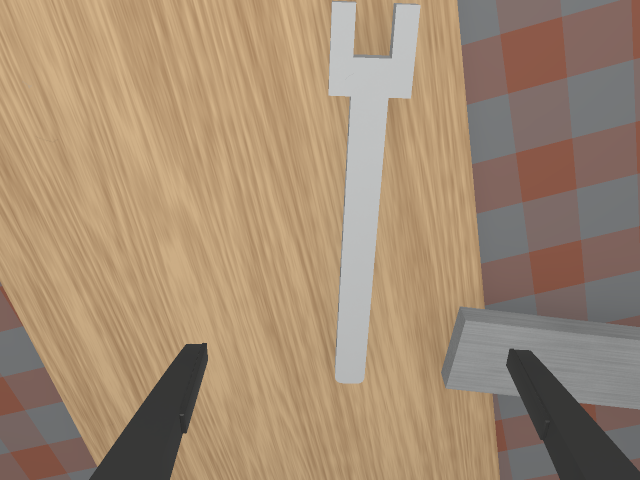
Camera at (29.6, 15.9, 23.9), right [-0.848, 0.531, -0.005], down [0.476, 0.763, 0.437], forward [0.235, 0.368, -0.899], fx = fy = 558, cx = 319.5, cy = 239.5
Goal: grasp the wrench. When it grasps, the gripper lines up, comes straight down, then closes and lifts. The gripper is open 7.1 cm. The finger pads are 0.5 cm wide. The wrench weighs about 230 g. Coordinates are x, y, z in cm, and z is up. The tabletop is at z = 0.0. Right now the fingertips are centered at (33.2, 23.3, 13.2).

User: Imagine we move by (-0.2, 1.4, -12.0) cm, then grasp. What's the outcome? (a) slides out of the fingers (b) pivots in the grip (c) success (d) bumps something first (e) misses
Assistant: e

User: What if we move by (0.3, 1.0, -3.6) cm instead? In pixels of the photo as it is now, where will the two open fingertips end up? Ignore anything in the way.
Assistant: (240, 306) and (475, 310)

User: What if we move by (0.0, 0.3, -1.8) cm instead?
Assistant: (226, 317) and (492, 322)

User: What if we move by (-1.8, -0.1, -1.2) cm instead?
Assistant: (273, 287) and (560, 293)

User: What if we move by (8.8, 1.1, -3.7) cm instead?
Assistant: (42, 416) and (250, 420)

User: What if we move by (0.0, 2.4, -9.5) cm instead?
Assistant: (287, 247) and (461, 251)

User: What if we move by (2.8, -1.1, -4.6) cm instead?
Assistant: (141, 274) and (366, 278)
